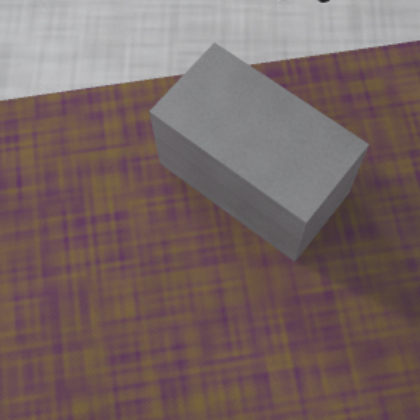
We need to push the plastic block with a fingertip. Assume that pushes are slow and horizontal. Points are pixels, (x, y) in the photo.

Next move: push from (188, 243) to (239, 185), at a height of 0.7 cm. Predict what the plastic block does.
It slides along with almost no turn.
